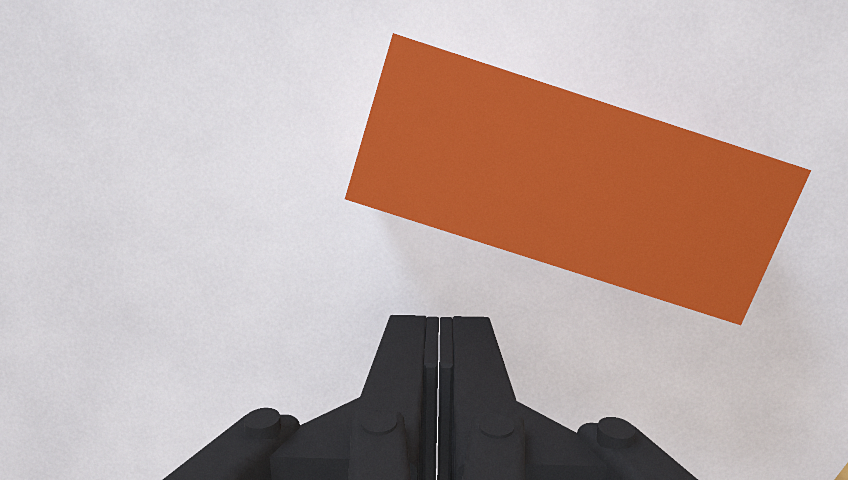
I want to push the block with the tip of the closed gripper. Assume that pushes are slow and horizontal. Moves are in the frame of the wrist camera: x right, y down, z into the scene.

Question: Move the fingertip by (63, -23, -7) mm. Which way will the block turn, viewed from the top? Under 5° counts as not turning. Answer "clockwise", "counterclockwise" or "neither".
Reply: counterclockwise

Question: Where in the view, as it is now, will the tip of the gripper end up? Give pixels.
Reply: (780, 257)

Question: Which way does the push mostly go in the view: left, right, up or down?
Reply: right
